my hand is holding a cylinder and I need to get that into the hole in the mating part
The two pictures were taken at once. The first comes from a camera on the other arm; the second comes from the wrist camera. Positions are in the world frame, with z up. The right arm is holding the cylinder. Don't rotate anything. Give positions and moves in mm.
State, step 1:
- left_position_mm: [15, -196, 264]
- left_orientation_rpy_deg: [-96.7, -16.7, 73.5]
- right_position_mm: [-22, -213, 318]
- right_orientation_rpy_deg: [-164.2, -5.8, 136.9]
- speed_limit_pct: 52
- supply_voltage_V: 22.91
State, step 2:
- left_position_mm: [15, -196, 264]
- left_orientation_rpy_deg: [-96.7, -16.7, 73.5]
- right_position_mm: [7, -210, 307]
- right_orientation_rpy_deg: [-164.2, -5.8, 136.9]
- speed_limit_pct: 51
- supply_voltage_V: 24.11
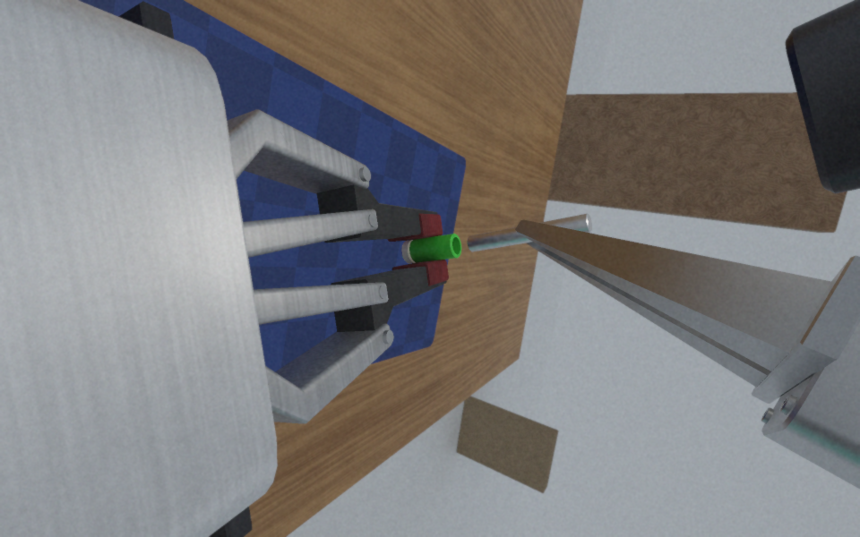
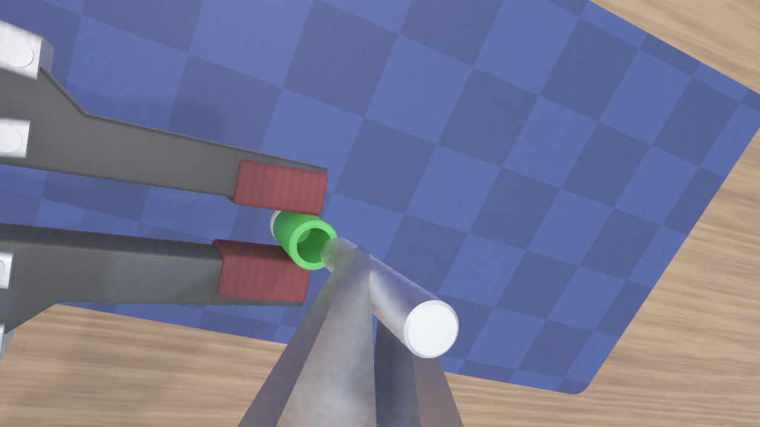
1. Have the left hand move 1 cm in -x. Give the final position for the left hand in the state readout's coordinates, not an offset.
[5, -196, 264]
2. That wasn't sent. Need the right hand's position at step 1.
[-22, -213, 318]
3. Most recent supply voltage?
24.11 V
